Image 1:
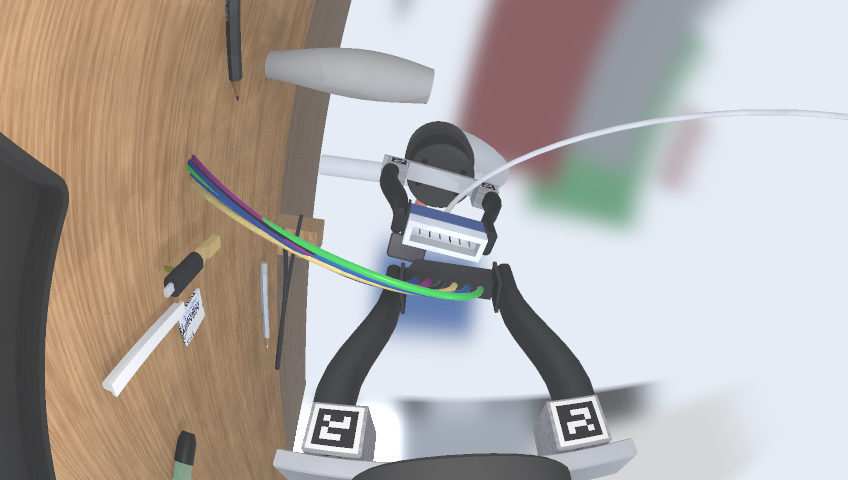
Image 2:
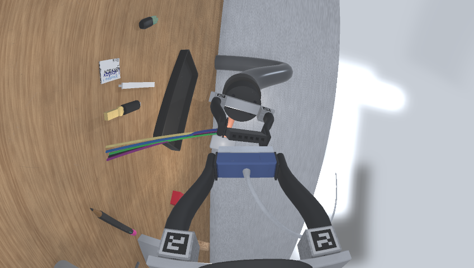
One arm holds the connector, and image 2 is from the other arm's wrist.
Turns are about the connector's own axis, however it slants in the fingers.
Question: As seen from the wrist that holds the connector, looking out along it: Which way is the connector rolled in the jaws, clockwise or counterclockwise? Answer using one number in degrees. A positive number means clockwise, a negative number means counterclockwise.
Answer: 6
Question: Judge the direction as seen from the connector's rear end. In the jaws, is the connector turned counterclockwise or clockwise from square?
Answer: Clockwise
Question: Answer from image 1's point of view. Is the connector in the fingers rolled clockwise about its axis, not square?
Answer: Yes
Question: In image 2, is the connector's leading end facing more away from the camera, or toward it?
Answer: Toward
